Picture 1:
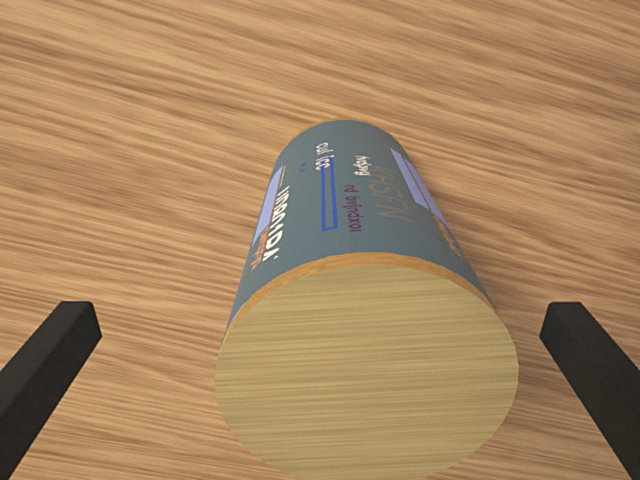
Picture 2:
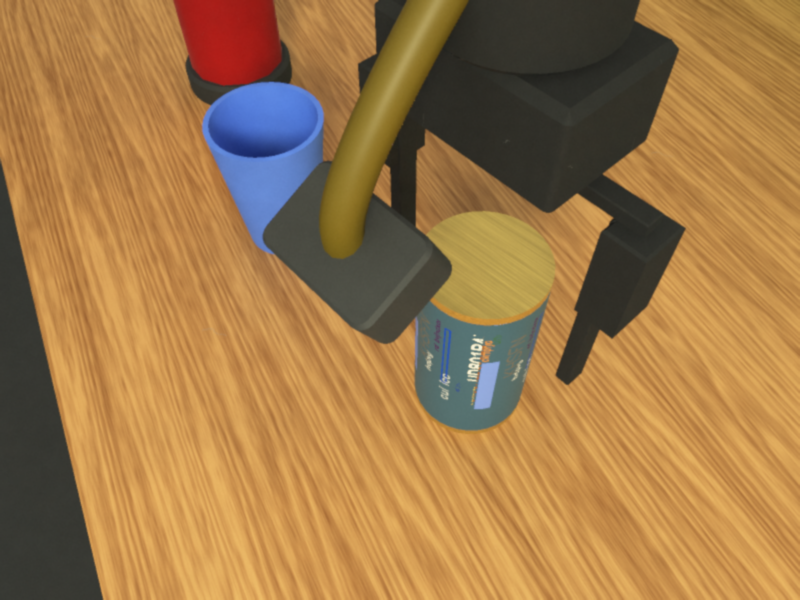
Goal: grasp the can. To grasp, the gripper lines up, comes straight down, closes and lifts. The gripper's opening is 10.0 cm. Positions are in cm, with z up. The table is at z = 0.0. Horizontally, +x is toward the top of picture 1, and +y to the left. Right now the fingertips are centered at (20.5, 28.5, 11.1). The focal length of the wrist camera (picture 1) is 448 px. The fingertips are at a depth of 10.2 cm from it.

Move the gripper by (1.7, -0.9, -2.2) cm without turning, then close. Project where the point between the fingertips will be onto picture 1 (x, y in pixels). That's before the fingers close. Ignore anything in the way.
(357, 207)

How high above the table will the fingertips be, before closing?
9.0 cm

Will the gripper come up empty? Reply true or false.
true

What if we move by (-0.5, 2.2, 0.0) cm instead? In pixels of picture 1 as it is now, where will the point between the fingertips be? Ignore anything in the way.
(224, 334)

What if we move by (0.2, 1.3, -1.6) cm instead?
(271, 271)
